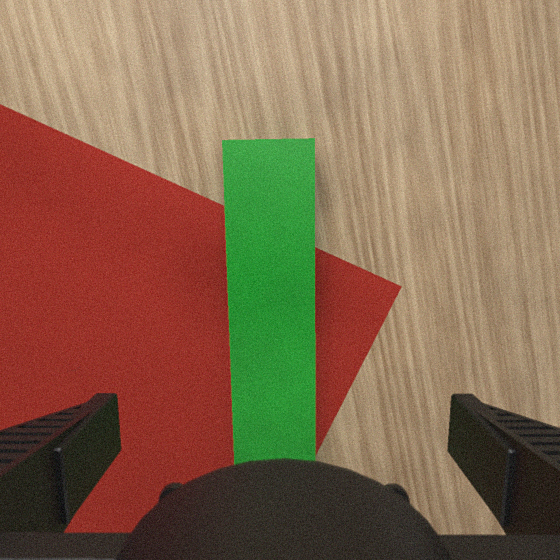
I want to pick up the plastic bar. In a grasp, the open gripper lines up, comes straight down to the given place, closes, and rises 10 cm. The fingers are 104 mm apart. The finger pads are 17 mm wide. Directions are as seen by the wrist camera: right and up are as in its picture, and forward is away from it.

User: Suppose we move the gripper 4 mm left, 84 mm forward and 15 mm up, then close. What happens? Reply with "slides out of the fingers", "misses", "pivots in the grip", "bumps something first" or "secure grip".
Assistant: secure grip

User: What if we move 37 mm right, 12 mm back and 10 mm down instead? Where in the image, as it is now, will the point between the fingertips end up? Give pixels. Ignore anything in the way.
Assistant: (414, 473)

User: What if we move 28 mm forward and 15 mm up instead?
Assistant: (282, 356)

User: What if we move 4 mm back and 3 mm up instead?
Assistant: (283, 416)

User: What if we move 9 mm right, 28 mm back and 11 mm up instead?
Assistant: (323, 424)
